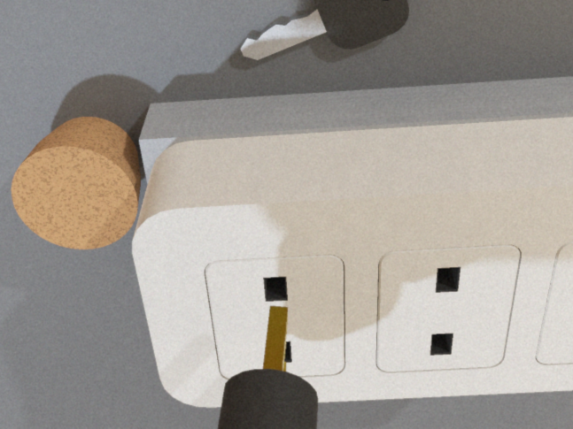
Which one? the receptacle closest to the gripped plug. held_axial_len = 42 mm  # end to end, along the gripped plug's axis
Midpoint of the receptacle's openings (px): (278, 321)
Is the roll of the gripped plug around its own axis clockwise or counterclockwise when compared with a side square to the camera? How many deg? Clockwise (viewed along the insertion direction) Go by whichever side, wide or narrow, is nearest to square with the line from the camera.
3° counterclockwise
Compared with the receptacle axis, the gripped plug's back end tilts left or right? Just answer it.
Left
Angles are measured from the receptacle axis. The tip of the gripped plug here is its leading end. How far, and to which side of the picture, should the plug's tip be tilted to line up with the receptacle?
6° to the left
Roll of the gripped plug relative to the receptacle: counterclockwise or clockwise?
Clockwise
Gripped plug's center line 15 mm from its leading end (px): (272, 400)
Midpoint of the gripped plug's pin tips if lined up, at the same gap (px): (279, 358)
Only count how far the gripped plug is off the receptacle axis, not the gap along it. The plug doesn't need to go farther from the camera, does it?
Yes, it does.
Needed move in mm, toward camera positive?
-6 mm
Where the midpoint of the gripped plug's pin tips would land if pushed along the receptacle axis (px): (277, 305)
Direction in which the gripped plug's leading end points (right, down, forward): [0.10, -0.66, 0.74]
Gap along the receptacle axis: 12 mm
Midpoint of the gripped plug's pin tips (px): (278, 341)
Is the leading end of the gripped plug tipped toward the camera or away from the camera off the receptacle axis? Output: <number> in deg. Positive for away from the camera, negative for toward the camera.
-10
